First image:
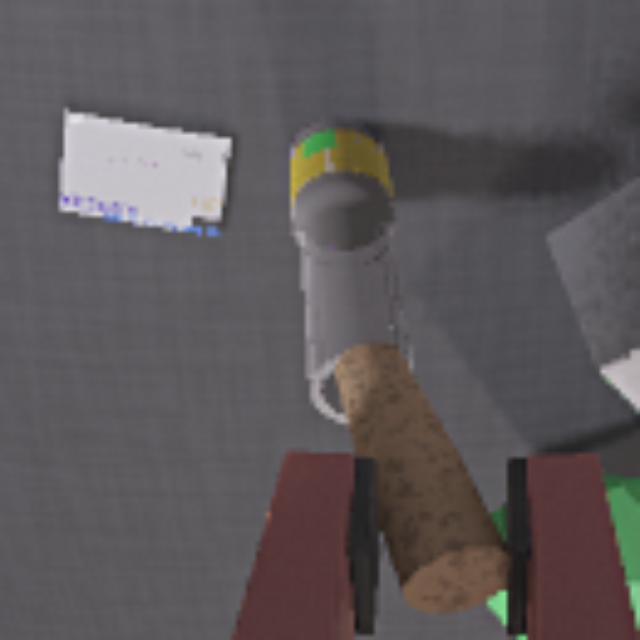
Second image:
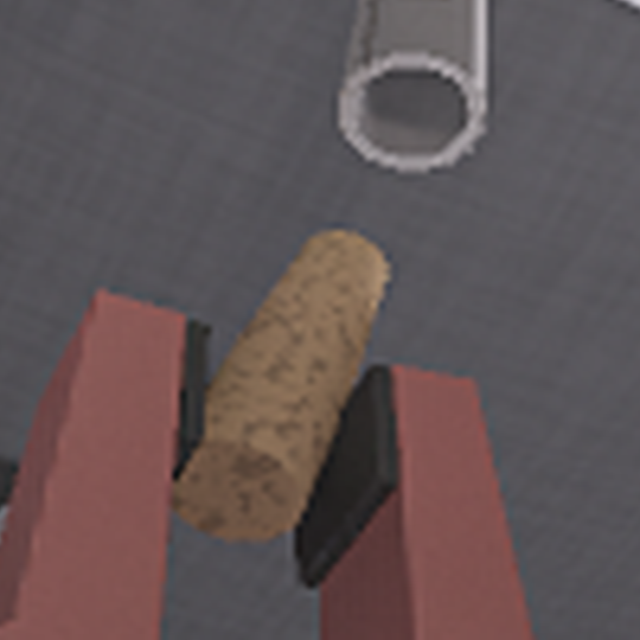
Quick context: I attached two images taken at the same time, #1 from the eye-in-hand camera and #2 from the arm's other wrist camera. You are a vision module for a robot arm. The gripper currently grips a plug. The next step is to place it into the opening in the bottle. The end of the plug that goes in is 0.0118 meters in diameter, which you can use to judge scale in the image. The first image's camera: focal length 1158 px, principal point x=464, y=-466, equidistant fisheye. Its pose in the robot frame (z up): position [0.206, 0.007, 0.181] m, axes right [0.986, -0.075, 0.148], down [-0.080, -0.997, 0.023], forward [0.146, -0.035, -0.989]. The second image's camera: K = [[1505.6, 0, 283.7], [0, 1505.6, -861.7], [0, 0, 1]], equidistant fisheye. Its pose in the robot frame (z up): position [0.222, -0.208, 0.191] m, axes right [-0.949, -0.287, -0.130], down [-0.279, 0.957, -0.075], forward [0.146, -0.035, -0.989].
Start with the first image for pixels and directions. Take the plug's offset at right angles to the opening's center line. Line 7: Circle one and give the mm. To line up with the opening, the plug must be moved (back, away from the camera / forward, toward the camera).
Back, away from the camera, 15 mm

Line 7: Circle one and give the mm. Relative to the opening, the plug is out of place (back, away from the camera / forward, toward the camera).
Forward, toward the camera, 15 mm

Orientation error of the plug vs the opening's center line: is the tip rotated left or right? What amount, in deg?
9 deg left

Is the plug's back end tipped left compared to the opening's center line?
no

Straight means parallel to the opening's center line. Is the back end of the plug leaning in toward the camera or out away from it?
away

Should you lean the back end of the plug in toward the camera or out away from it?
toward
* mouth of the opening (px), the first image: x=363, y=390
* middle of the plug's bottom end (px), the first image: x=369, y=366
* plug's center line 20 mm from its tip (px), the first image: x=411, y=468
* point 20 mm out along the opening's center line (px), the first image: x=375, y=484
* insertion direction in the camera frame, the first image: [-0.15, -0.02, 0.99]
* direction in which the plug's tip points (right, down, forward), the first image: [-0.31, -0.05, 0.95]
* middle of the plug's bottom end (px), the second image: x=342, y=266
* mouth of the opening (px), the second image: x=411, y=113
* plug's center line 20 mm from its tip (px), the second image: x=290, y=372
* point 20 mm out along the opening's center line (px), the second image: x=399, y=219
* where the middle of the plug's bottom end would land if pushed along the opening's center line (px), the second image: x=352, y=209
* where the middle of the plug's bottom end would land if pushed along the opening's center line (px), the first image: x=363, y=316

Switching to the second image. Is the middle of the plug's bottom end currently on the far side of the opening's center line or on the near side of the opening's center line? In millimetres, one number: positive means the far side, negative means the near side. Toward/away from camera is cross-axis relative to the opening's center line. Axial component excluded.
14

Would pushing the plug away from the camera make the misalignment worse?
Yes
